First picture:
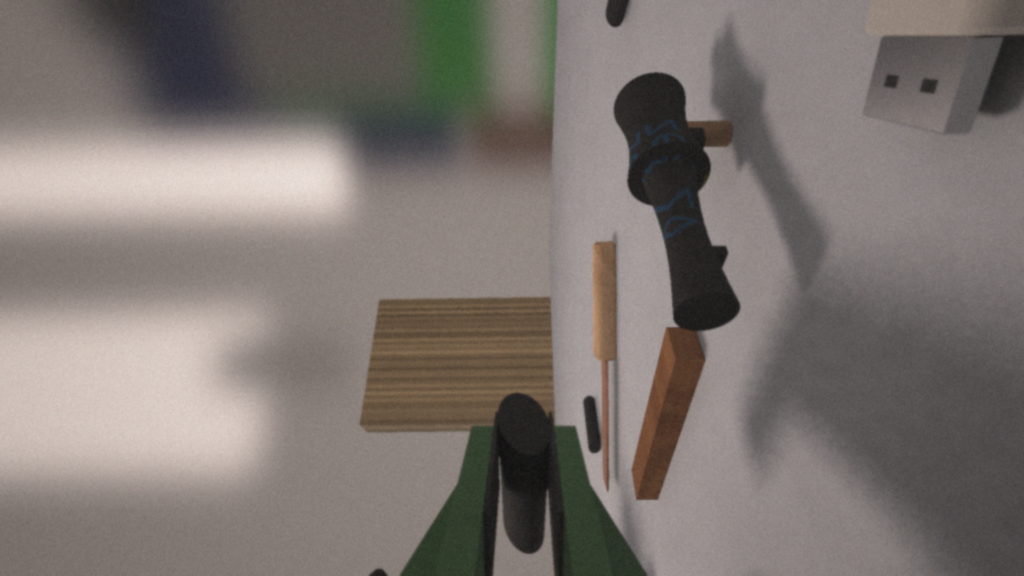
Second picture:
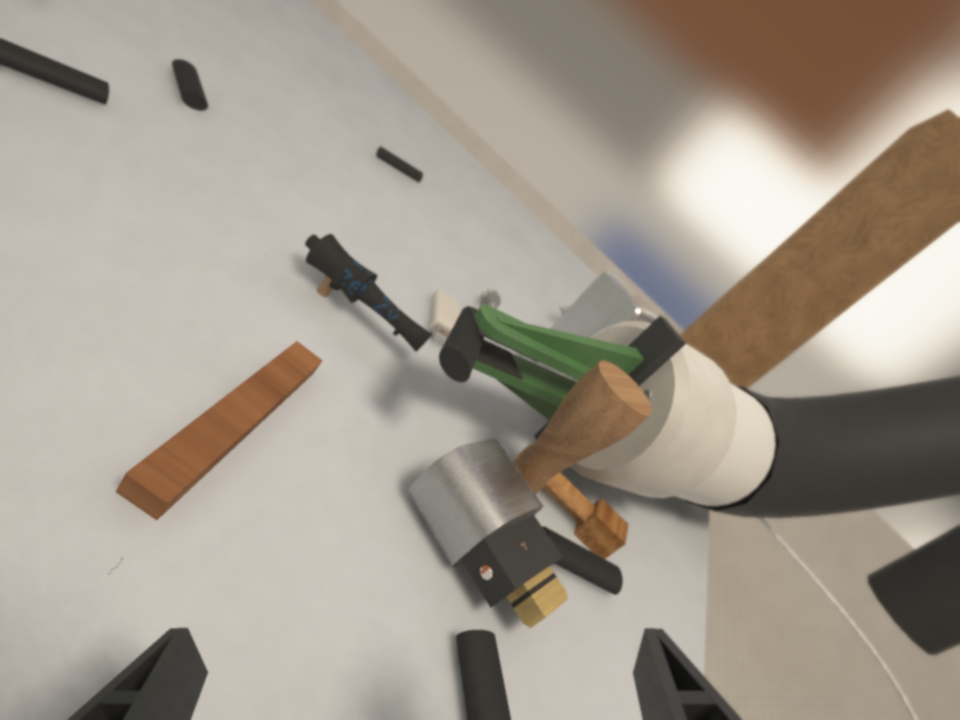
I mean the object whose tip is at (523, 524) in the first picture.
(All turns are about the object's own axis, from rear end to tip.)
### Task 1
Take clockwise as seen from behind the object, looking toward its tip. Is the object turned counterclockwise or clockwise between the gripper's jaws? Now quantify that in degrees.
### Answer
counterclockwise, 19°

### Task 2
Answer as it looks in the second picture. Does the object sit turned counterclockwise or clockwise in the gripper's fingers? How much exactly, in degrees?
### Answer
clockwise, 19°
